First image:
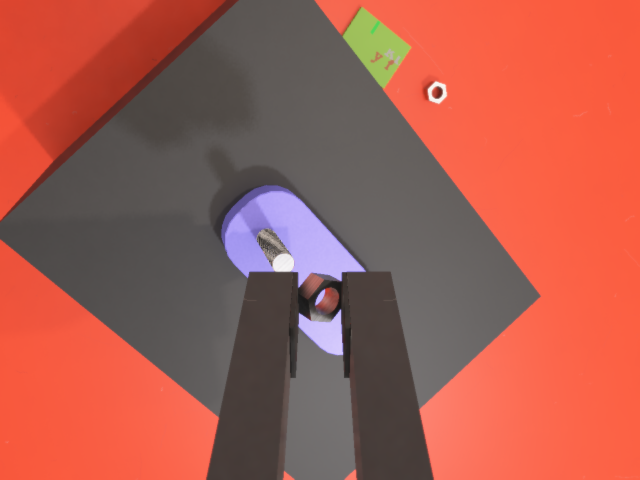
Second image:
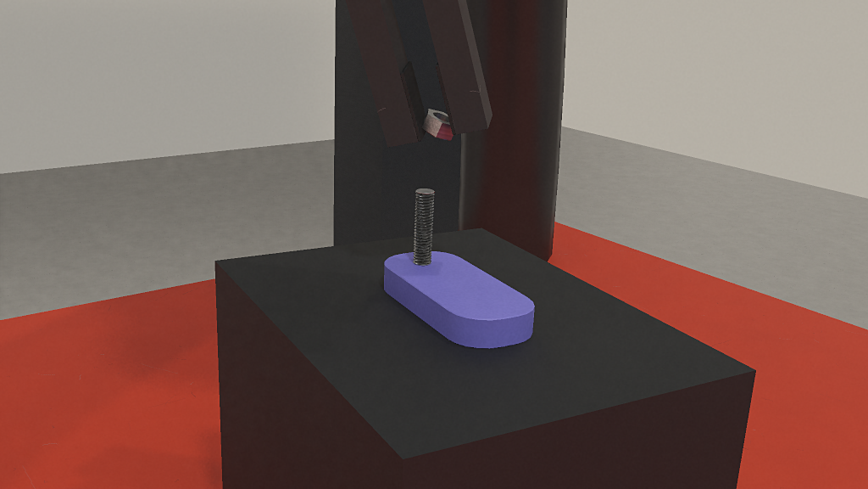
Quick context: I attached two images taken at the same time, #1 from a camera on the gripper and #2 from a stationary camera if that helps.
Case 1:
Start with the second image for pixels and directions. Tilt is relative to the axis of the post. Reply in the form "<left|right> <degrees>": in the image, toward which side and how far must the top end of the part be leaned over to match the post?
left 20.4
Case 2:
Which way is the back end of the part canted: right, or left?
It's canted right.
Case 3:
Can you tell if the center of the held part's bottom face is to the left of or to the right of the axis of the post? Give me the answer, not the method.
right
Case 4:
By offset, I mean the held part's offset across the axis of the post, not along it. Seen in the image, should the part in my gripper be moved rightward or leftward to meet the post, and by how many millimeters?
Leftward, 2.7 mm
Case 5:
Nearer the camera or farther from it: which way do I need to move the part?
Farther from it.
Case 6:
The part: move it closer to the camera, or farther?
Farther
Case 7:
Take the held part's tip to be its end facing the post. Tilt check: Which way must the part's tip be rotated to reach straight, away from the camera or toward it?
The tip must be rotated 7.6° toward the camera.
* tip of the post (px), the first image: (283, 264)
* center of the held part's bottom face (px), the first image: (313, 293)
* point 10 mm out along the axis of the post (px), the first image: (292, 277)
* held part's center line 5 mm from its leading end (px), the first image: (327, 301)
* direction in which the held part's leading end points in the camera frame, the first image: [-0.60, -0.28, 0.75]
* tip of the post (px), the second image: (425, 190)
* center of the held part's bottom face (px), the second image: (436, 132)
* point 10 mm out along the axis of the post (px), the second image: (426, 159)
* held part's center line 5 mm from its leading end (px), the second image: (442, 117)
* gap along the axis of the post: 18.8 mm
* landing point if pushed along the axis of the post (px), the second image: (433, 192)
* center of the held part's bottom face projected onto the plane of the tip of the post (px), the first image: (295, 266)
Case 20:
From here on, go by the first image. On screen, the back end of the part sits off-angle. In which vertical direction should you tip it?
Up
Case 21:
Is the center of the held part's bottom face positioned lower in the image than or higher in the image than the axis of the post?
lower
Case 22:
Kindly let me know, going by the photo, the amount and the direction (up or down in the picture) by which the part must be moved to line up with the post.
Up, 1.0 mm
